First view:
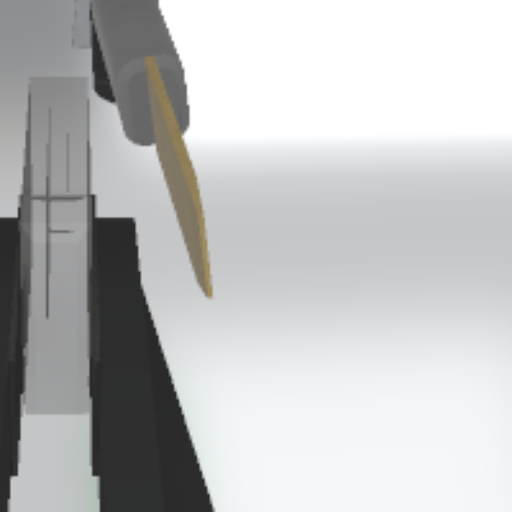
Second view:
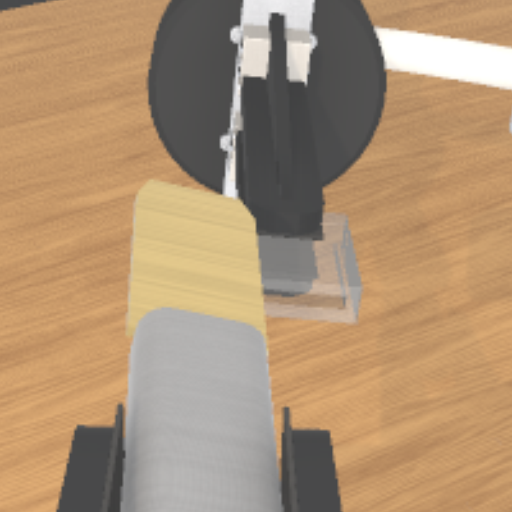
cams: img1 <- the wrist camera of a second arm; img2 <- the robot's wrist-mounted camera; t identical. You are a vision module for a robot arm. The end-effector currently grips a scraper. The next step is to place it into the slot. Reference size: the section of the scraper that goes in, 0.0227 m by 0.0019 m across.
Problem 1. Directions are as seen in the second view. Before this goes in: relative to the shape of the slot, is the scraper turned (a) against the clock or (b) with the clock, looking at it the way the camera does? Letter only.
b
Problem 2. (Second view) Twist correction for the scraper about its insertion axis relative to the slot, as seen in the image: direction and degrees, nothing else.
counterclockwise 9°
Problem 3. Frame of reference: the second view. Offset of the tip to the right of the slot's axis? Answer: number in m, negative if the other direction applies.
-0.018
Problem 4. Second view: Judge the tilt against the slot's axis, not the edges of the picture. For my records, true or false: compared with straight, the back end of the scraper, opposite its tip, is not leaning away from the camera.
False
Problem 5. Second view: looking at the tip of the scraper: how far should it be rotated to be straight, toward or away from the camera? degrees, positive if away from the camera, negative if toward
+6°
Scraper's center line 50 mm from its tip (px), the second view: (197, 335)
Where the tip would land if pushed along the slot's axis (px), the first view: (209, 280)
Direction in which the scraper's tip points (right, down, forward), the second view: [-0.02, -0.60, 0.80]
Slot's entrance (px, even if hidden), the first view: (59, 163)
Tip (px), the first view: (205, 257)
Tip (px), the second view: (194, 191)
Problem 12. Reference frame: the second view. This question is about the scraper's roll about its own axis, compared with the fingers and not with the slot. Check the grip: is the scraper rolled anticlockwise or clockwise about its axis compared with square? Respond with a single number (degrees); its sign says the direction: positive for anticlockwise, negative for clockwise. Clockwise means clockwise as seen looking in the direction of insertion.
-14
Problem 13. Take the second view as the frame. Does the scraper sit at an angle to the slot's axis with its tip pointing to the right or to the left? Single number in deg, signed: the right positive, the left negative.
-2
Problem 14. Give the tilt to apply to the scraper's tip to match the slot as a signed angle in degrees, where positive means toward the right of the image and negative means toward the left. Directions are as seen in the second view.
+2°
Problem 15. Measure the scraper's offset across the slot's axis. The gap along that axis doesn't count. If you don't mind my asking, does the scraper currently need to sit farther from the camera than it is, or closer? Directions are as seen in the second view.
farther
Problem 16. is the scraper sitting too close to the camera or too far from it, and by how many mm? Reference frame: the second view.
too close to the camera, 27 mm
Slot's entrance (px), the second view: (289, 300)
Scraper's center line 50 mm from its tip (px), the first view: (157, 112)
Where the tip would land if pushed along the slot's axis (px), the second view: (195, 179)
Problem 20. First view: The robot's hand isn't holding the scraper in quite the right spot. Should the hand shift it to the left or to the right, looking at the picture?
It should shift it to the left.
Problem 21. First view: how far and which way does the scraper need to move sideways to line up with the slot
22 mm left
